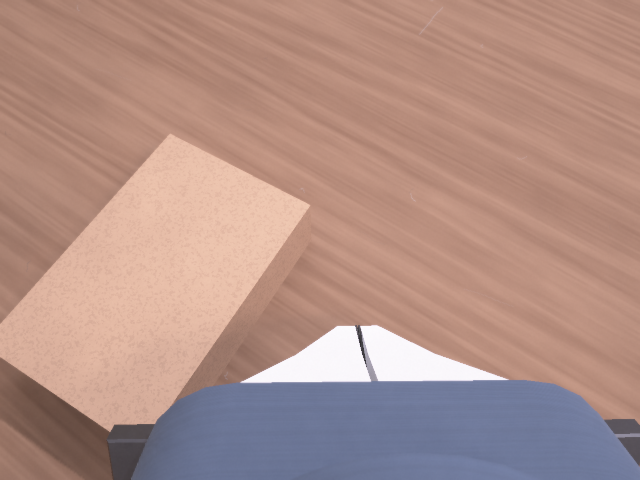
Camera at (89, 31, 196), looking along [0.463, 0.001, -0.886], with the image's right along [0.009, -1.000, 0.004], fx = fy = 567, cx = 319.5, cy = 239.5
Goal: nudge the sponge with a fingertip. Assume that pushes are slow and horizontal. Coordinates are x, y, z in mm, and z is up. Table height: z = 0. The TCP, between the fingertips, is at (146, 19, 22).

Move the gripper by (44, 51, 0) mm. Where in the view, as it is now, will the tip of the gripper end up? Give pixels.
(210, 213)

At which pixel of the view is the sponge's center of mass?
(166, 286)

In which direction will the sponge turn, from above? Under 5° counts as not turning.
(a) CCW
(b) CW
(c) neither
a
